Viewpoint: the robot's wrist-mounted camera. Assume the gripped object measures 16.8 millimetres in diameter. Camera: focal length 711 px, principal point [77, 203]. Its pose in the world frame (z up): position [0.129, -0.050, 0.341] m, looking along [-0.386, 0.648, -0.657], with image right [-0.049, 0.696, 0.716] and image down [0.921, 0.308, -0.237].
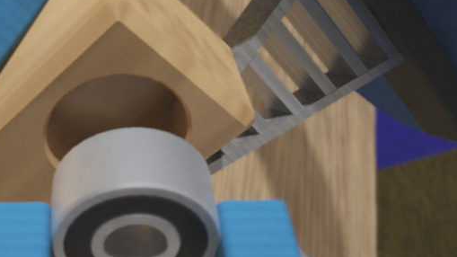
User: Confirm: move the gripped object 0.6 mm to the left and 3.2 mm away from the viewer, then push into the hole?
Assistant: No. Tilt the gripped object's rear end 3° to the right, pivoting on its leading end. Then make that move, and guide it straight in.
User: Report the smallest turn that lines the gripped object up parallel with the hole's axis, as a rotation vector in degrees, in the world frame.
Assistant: [-1, -2, 2]
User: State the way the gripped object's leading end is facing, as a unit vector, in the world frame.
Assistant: [-0.93, 0.23, -0.29]
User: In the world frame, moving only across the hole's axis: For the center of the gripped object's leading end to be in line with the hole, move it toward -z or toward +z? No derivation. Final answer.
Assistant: -z
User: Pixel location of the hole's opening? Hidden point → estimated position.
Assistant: [117, 135]
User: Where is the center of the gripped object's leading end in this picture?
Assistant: [131, 188]
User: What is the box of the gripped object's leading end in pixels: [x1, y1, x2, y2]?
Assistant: [52, 128, 210, 241]
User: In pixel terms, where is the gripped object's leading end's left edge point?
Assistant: [53, 198]
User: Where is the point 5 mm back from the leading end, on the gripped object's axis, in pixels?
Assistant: [133, 223]
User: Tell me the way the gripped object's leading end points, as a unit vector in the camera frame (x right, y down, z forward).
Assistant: [0.00, -0.71, 0.70]
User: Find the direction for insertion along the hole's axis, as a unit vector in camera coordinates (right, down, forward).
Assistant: [-0.06, -0.71, 0.70]
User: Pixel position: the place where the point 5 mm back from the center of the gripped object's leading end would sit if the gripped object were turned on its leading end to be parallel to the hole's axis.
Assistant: [136, 223]
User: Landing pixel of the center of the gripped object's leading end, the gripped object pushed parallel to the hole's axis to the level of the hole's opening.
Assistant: [119, 114]
